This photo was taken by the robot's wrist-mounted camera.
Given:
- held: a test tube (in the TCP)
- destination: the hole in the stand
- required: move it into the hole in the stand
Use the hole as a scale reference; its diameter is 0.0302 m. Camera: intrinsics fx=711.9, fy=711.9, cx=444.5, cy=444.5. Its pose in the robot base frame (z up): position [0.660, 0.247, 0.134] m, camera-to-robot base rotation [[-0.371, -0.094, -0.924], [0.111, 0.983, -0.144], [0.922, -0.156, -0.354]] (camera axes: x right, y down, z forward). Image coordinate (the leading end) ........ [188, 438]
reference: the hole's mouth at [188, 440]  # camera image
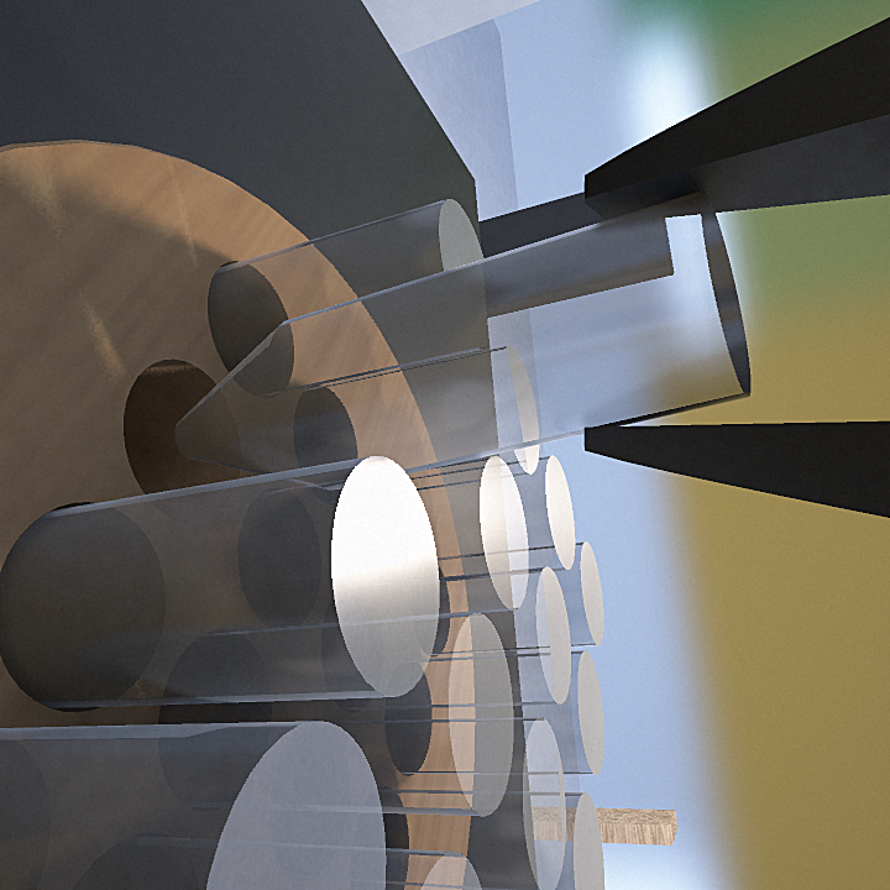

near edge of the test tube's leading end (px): [175, 441]
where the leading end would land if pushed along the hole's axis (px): [175, 441]
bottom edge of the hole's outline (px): [206, 520]
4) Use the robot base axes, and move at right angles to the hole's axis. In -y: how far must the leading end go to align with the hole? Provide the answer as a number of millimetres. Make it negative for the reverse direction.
0
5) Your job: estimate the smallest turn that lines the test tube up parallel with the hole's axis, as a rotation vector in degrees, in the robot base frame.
[-4, 3, 0]
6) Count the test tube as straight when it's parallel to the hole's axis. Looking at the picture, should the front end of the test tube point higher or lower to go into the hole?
higher
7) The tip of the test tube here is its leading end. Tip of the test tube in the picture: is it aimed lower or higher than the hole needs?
lower
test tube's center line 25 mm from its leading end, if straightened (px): [309, 414]
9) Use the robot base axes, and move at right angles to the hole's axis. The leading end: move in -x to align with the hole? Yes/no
yes
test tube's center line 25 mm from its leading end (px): [312, 405]
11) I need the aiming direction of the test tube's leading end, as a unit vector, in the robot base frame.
[0.04, 0.07, -1.00]
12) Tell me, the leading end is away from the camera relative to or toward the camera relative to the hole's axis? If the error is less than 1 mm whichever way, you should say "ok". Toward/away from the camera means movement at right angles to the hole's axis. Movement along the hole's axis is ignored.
toward
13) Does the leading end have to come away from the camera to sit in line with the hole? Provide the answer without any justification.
yes
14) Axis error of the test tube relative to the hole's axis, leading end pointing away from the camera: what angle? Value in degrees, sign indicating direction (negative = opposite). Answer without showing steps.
-3
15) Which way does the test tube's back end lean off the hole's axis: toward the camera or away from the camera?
away
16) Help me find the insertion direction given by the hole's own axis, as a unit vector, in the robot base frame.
[0.00, 0.00, -1.00]
